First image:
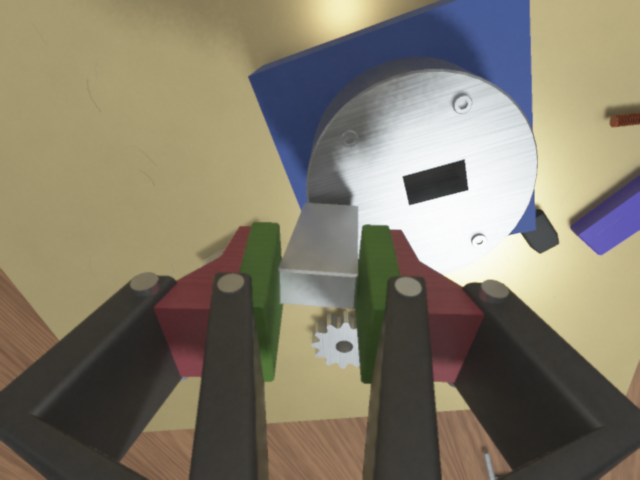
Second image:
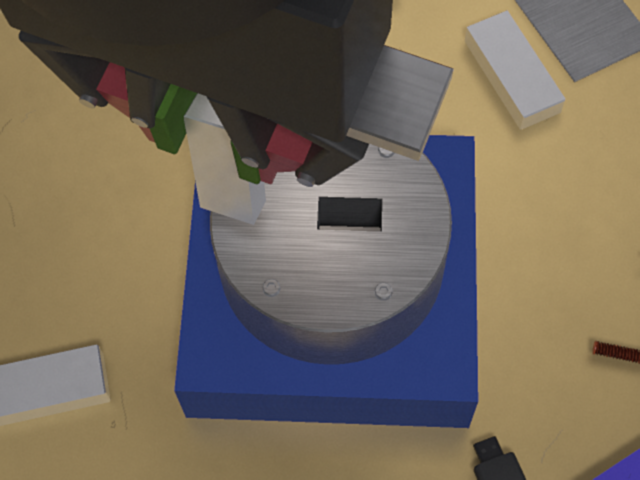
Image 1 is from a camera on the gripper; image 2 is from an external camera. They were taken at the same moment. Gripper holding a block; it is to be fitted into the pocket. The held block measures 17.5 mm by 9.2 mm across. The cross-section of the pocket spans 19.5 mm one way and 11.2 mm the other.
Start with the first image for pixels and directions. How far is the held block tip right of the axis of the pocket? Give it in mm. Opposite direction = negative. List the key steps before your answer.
Tip at (330, 217), pocket at (435, 183)
Gap along the axis ≈ 3.8 mm
Pushed straight in, it lands at (331, 211)
Its miss has a component of 108.2 px left
Scale that way ≈ 3.1 px/mm
Offset = 108.2 / 3.1 = 34.9 mm
Answer: -34.9
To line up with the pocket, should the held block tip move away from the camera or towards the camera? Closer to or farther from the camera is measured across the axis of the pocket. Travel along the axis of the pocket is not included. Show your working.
The first image: tip at (330, 217), pocket at (435, 183)
The second image: tip at (233, 205), pocket at (349, 213)
Let g be the gap along the axis, d the offset away from the first image's camera, and s the offset to the right in the first image
s ≈ -34.9 mm
In the first image it looks -6.3 mm out along the axis: 0.46 g + 0.85 d + 0.27 s = -6.3
In the second image it looks 2.3 mm out along the axis: 0.44 g - 0.9 d - 0.06 s = 2.3
Solving: g = 3.8 mm, d = 1.6 mm
Answer: Towards
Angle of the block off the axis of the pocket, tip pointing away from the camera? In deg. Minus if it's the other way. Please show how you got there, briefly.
Tip at (330, 217)
30 mm back along its center line: (322, 259)
If it were straight, that would be at (327, 272)
The difference has a component of 12.7 px towards the camera
At about 3.2 px/mm, that's 12.7 / 3.2 = 4.0 mm
Its rear end leans asin(4.0 / 30) = 8° that way, so its tip points away from the camera
Answer: 8
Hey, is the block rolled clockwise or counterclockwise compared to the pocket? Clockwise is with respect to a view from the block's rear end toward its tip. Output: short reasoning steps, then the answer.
Across its tip, its midline runs from (306, 215) to (355, 218)
Matched to the pocket, that would run from (307, 223) to (355, 210)
So it's rolled about 19° clockwise
Answer: Clockwise
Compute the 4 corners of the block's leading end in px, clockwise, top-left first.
(306, 203), (356, 206), (355, 229), (305, 226)
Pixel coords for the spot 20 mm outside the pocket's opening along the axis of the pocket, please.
(451, 213)
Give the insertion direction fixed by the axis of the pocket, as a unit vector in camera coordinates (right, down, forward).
[0.05, -0.53, 0.84]
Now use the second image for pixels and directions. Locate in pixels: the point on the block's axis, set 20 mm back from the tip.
(227, 165)
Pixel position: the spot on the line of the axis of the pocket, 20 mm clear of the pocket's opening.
(350, 183)
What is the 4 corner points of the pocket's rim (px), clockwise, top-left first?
(318, 196), (382, 198), (381, 231), (316, 229)
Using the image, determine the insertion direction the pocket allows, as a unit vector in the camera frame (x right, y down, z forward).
[0.02, 0.42, 0.91]
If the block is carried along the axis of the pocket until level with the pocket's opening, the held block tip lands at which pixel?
(234, 210)
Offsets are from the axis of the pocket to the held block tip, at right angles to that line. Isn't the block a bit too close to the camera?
No
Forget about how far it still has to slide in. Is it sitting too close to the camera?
No
